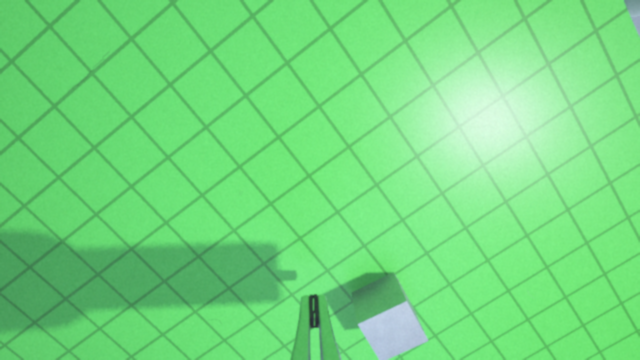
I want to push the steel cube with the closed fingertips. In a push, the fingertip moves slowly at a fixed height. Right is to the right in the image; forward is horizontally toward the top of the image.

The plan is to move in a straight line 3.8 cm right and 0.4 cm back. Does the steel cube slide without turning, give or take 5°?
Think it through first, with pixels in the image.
The push goes from (313, 299) to (387, 304).
In the image, it goes mostly right.
The center of mass is at (387, 315). Projected to the push's height, it's at (391, 326).
The push's line passes above the center of mass.
Pushing right, above the center of mass, turns it clockwise.
Answer: No
